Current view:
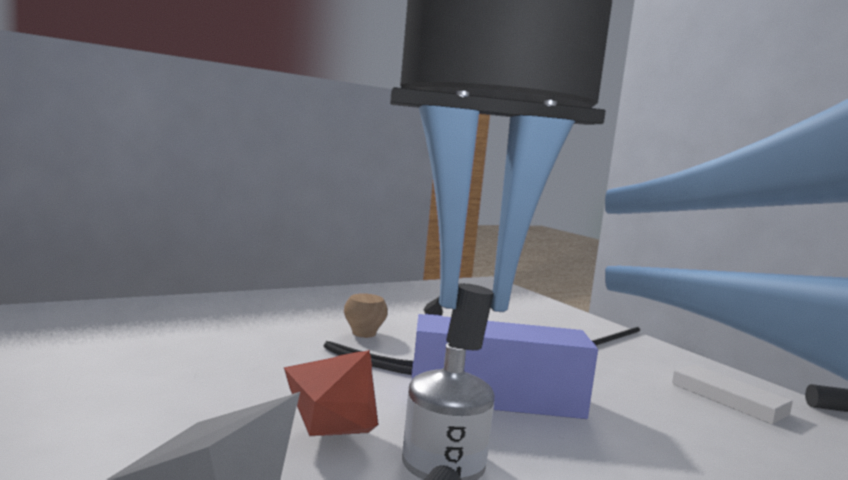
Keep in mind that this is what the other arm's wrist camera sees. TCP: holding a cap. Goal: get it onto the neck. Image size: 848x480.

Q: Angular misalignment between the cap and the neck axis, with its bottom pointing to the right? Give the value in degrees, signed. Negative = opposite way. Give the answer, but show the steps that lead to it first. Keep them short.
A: Bottom at (463, 343)
20 mm back along its center line: (473, 300)
If it were straight, that would be at (468, 300)
The difference has a component of 4.5 px to the right
At about 2.3 px/mm, that's 4.5 / 2.3 = 2.0 mm
Its top leans asin(2.0 / 20) = 6° that way, so its bottom points to the left
=> -6
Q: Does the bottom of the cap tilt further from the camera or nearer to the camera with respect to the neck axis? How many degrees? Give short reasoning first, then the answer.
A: Bottom at (463, 343)
20 mm back along its center line: (473, 300)
If it were straight, that would be at (468, 300)
The difference has a component of 0.3 px further from the camera
At about 0.59 px/mm, that's 0.3 / 0.59 = 0.5 mm
Its top leans asin(0.5 / 20) = 1° that way, so its bottom points nearer to the camera
=> Nearer, 1 deg
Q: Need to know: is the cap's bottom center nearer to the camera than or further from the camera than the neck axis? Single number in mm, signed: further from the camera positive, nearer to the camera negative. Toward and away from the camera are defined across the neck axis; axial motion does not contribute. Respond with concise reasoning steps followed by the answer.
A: Bottom at (463, 343), neck at (456, 345)
Gap along the axis ≈ 11.3 mm
Pushed straight on, it lands at (461, 367)
Its miss has a component of 21.3 px nearer to the camera
Scale that way ≈ 0.76 px/mm
Offset = 21.3 / 0.76 = 28.0 mm
=> -28.0
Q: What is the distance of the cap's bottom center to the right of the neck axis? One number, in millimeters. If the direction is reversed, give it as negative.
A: 3.4
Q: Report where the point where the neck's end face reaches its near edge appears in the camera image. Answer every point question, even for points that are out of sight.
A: (455, 349)
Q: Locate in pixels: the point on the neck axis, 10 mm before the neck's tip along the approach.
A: (458, 326)
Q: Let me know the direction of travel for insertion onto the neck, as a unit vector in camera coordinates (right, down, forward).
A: [-0.09, 0.98, 0.16]
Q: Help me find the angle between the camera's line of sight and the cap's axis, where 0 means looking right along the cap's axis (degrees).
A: 72 deg
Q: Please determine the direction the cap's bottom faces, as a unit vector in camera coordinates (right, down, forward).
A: [-0.19, 0.97, 0.15]
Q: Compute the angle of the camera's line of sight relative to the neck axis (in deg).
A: 71 deg
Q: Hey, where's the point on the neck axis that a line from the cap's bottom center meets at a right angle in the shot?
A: (458, 323)
